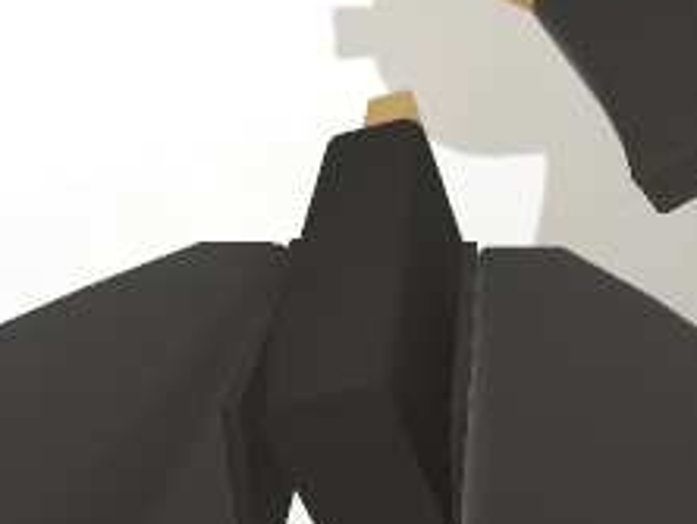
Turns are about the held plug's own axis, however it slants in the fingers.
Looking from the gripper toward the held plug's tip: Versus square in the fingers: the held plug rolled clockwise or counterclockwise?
counterclockwise

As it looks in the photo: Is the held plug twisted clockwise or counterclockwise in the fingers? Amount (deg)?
16 degrees counterclockwise

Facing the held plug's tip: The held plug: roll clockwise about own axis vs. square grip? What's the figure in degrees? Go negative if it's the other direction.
16

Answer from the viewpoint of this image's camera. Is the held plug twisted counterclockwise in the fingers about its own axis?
yes
